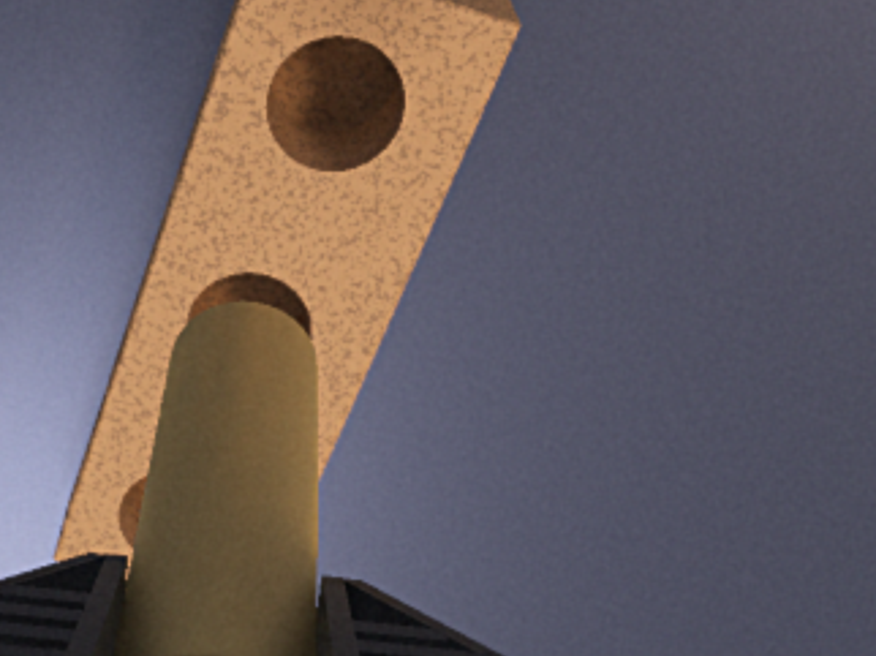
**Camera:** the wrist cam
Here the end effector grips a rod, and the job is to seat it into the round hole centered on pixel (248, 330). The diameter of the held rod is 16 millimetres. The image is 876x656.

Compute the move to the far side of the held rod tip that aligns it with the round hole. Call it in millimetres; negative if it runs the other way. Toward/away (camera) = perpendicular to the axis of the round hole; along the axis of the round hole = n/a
14.9

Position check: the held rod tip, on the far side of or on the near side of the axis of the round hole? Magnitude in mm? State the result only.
near side, 14.9 mm

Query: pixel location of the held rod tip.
(243, 369)

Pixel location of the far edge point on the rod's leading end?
(236, 433)

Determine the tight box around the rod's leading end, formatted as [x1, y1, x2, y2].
[169, 301, 317, 433]

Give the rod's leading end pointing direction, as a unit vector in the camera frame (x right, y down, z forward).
[0.14, -0.52, 0.84]

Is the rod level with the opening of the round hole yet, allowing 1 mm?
no

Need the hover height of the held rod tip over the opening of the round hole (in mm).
40.9 mm

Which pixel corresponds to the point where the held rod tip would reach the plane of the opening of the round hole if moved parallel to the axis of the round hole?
(256, 228)

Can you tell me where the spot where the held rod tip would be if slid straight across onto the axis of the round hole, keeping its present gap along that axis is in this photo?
(233, 486)
